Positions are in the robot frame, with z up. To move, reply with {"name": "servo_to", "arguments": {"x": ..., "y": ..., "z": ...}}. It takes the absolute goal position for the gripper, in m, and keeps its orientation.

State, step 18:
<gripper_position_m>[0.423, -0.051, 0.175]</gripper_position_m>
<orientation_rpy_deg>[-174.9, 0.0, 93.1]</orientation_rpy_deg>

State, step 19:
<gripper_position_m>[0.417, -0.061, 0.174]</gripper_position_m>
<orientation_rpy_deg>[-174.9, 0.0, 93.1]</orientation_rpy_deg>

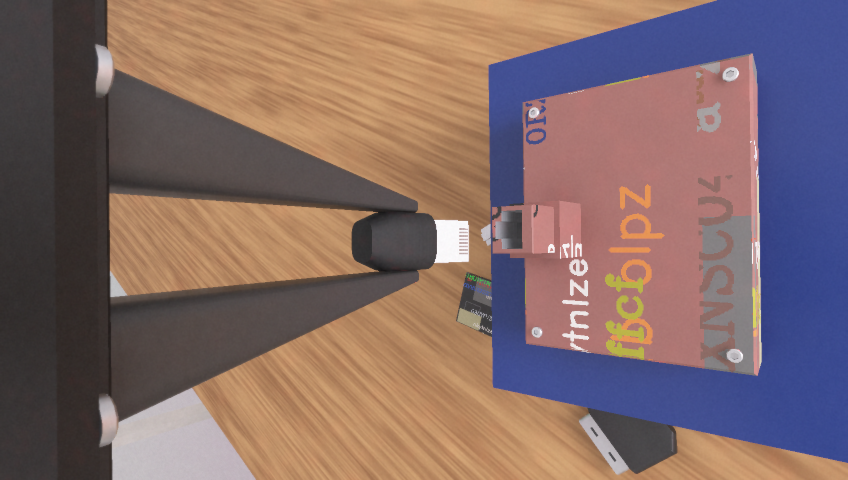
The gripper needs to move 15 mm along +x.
{"name": "servo_to", "arguments": {"x": 0.432, "y": -0.061, "z": 0.174}}
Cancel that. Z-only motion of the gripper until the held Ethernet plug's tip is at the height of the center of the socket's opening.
{"name": "servo_to", "arguments": {"x": 0.417, "y": -0.061, "z": 0.154}}
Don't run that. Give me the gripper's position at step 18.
[0.423, -0.051, 0.175]
